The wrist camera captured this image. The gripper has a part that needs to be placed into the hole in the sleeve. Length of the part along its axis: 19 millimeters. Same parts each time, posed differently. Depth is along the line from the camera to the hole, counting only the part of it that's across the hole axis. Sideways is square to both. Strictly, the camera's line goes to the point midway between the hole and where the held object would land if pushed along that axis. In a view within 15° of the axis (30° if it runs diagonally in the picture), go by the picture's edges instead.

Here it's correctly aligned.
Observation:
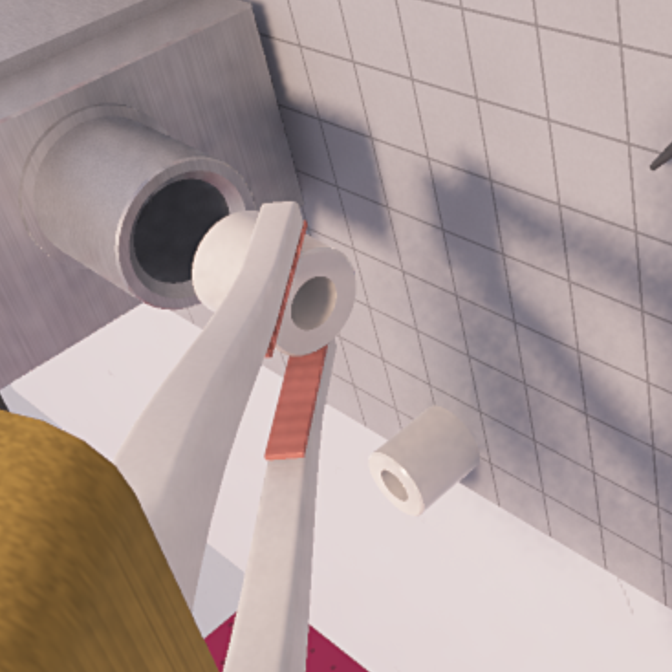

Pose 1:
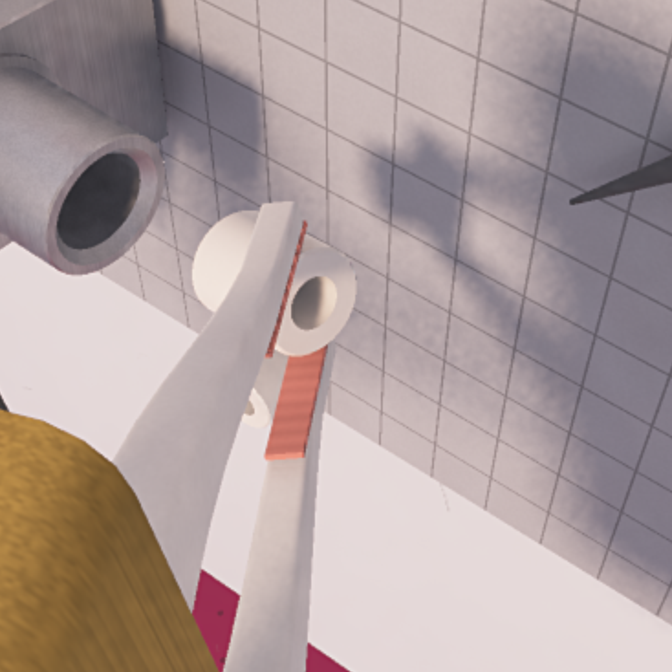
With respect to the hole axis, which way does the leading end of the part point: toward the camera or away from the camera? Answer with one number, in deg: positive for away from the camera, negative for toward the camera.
20

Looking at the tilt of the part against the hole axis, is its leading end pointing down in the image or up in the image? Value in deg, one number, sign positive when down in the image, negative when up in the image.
2
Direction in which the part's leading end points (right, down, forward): [-0.74, -0.34, 0.58]
